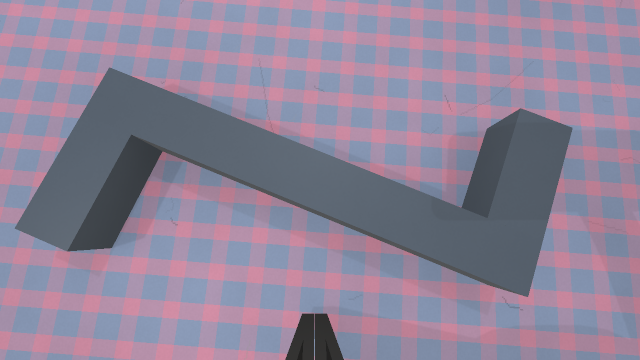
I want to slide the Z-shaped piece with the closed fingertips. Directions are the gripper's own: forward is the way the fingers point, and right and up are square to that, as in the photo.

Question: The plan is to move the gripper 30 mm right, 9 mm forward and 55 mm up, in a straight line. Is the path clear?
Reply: No

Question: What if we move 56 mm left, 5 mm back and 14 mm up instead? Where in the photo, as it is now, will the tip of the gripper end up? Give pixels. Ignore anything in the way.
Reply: (141, 294)
